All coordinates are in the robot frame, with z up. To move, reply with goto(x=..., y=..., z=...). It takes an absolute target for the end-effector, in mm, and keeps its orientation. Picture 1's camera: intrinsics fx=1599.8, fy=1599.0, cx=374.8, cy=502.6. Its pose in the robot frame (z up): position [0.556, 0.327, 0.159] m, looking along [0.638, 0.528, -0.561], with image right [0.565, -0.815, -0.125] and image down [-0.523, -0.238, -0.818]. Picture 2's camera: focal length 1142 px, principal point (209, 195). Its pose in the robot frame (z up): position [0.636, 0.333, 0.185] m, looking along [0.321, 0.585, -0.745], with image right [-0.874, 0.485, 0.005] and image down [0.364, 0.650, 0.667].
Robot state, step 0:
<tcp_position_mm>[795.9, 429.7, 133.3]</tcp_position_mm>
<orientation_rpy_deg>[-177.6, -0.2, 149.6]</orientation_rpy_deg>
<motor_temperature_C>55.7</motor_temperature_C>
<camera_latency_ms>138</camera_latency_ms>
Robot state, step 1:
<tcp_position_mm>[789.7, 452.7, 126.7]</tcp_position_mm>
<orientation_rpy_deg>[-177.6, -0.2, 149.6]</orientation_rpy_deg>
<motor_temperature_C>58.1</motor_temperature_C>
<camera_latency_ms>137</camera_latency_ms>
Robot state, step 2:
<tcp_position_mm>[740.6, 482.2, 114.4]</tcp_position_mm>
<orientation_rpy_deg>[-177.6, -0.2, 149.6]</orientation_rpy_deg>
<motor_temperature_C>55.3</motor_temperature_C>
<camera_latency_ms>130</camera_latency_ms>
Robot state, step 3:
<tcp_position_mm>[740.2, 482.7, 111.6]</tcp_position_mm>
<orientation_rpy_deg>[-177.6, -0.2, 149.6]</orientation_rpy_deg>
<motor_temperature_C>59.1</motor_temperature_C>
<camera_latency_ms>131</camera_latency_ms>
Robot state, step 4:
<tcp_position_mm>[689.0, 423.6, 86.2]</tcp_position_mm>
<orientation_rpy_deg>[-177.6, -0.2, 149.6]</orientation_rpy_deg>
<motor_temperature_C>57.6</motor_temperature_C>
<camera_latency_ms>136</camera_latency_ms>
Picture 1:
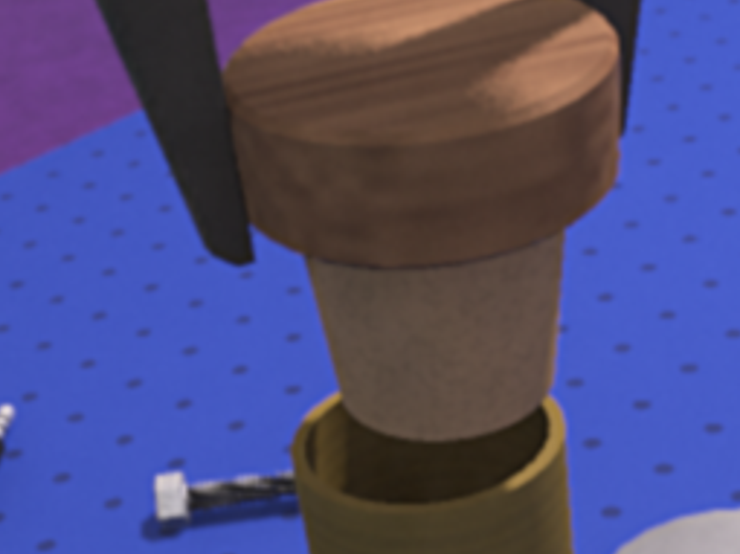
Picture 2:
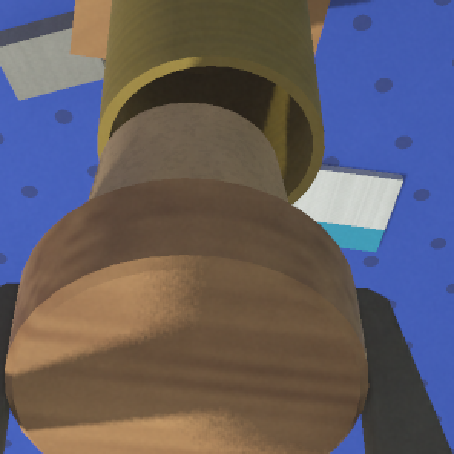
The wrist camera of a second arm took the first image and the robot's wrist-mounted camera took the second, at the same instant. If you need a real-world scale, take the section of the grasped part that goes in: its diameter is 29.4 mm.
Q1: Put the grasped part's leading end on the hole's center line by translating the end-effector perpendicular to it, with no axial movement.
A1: goto(x=686.6, y=425.8, z=86.2)
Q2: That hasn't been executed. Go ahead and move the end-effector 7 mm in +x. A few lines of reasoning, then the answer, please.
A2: Now at [689.0, 423.6, 86.2]
Move by [7.0, 0.0, 0.0]
x: 689.0 + 7.0 = 696.0
y: 423.6 + 0.0 = 423.6
z: 86.2 + 0.0 = 86.2
So: goto(x=696.0, y=423.6, z=86.2)
